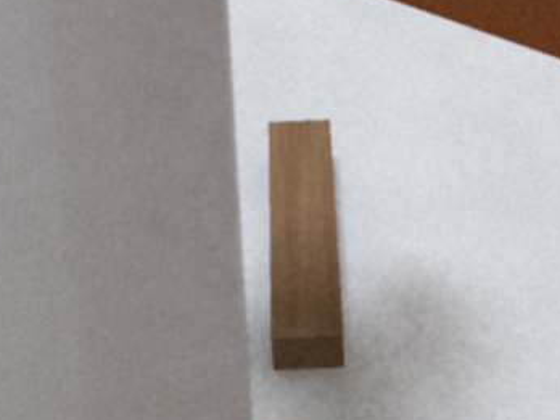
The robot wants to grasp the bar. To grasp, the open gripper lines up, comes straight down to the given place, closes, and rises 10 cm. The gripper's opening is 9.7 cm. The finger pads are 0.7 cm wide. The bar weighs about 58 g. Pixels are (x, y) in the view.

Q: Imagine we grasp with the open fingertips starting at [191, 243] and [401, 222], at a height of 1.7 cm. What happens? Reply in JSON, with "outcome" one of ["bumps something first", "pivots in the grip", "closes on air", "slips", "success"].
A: {"outcome": "success"}
